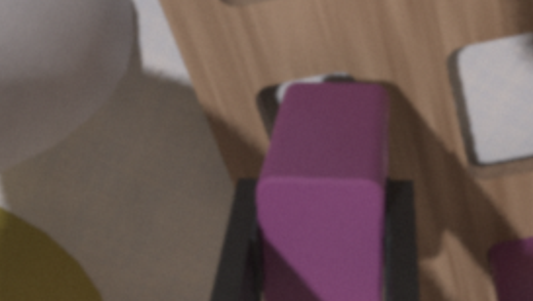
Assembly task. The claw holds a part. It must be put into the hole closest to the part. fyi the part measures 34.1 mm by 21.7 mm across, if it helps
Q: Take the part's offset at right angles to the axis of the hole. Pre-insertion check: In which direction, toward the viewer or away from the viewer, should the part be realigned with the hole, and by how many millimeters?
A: Away from the viewer, 4.0 mm
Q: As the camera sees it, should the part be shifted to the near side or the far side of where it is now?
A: the far side
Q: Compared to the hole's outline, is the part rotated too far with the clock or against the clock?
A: with
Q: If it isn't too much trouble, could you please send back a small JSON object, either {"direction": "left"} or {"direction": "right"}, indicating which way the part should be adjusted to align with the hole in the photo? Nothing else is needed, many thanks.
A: {"direction": "left"}
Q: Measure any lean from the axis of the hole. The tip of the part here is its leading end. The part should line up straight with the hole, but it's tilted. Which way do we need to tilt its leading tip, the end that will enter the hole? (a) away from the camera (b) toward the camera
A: b
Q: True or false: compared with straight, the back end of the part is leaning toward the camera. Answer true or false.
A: true
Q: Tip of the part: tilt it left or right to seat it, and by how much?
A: Left by 2°
